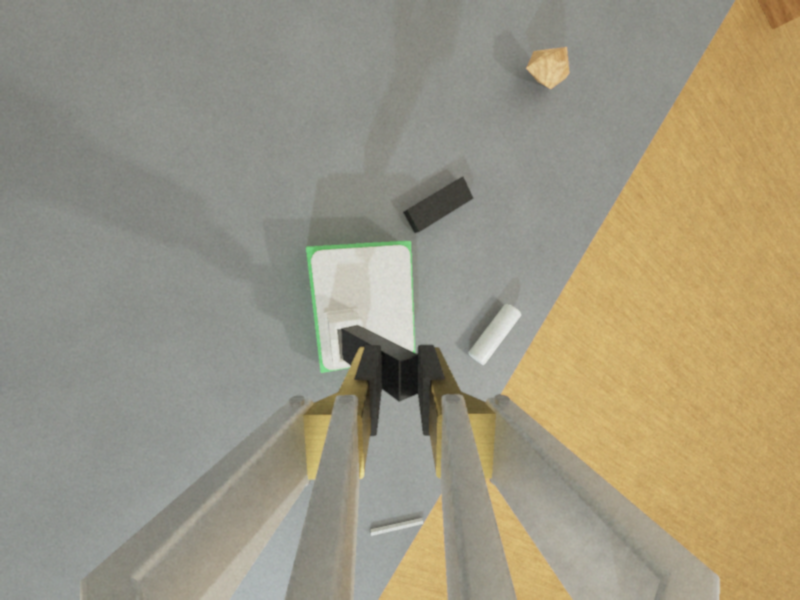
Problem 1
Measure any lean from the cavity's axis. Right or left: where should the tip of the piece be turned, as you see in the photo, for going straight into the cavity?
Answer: right
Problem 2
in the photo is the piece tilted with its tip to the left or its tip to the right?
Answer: left
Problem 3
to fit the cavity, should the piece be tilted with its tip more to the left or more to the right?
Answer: right
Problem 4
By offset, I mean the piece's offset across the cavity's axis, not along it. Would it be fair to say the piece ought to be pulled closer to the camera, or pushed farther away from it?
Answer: pushed
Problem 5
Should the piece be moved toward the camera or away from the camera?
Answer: away from the camera
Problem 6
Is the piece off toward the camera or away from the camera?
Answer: toward the camera
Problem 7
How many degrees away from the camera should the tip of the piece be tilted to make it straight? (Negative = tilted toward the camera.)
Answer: 7.2°
